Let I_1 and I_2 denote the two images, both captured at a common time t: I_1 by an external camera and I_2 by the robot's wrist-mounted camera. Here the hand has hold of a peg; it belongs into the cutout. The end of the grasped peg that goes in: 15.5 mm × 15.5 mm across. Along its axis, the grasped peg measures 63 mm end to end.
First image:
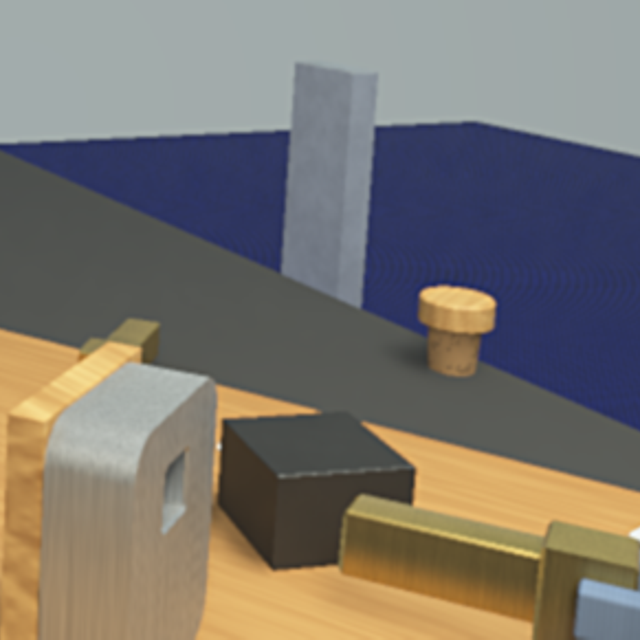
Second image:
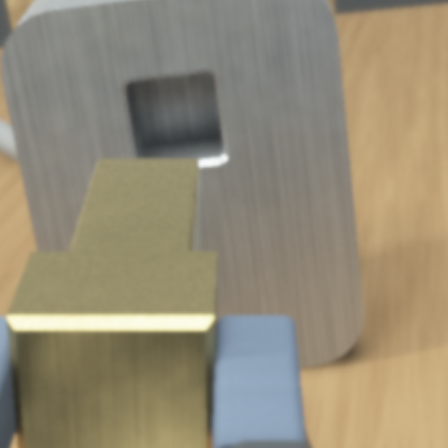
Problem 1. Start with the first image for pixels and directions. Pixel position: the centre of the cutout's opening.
(176, 489)

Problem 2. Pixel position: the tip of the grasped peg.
(347, 532)

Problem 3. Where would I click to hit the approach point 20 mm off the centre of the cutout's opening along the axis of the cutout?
(251, 508)

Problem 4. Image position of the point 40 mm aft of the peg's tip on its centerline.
(525, 575)

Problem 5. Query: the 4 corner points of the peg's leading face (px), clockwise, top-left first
(356, 497), (350, 552), (338, 569), (343, 512)

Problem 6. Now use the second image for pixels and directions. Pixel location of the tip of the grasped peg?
(149, 205)

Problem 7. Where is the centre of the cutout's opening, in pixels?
(175, 121)

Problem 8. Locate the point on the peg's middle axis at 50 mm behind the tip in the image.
(123, 357)

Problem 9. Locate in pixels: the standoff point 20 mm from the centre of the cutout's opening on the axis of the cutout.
(170, 156)

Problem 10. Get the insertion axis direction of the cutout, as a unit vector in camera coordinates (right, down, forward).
[0.01, -0.41, 0.91]

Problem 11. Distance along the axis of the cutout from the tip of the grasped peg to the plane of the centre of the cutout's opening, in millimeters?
44.2 mm

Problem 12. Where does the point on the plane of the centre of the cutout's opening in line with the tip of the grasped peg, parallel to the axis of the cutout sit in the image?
(164, 120)

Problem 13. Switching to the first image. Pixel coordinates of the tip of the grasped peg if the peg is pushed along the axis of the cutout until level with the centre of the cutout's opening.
(173, 490)

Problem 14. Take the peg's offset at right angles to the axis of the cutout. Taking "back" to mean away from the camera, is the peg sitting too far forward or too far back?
too far forward

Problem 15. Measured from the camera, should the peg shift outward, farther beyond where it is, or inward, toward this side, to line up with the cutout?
Outward

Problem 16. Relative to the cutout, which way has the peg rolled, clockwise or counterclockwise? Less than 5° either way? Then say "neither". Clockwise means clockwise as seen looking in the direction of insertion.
clockwise

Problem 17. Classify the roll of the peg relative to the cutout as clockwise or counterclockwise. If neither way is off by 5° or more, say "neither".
clockwise

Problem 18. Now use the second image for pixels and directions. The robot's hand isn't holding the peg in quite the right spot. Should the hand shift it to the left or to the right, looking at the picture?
It should shift it to the right.

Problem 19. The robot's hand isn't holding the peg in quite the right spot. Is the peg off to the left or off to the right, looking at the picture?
It's off to the left.
